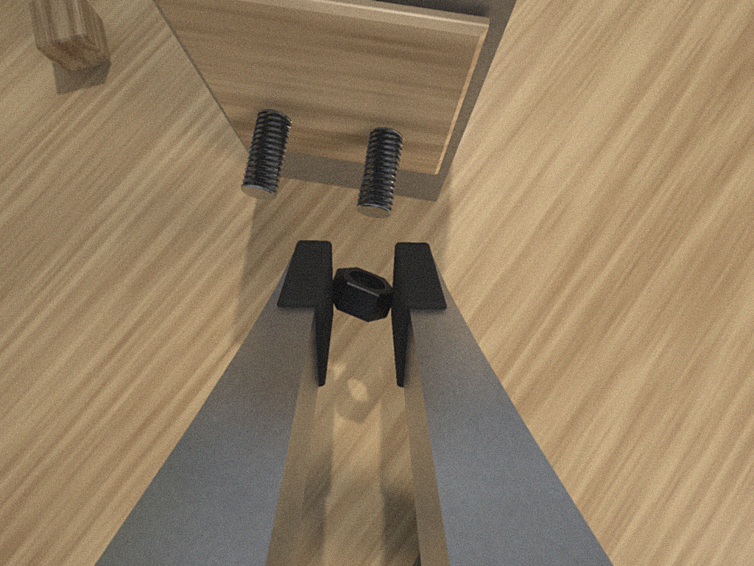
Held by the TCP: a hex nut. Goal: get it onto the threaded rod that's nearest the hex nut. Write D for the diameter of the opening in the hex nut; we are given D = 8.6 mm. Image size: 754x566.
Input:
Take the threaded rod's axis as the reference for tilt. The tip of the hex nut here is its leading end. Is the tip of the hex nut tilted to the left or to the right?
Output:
The tip is tilted to the right.

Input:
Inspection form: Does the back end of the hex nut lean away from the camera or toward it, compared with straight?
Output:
The back end leans 29° away from the camera.

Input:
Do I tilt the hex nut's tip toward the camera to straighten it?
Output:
No.

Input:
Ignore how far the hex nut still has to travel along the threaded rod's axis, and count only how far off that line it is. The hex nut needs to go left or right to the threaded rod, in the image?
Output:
Left

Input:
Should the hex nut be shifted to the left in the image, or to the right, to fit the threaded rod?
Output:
It should be shifted to the left.

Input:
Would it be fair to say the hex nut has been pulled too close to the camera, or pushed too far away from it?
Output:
pushed

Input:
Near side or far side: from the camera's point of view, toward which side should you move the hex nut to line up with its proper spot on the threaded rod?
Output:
Near side
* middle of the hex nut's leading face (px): [367, 280]
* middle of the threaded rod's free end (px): [373, 212]
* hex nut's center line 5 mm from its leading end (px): [359, 299]
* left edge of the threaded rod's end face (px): [356, 209]
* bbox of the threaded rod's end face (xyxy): [356, 205, 390, 218]
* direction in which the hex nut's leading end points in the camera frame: [0.36, -0.88, -0.32]
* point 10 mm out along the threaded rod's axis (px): [365, 256]
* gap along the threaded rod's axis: 13.9 mm
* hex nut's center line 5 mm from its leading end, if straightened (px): [363, 301]
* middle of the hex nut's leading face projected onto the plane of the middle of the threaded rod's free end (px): [377, 222]
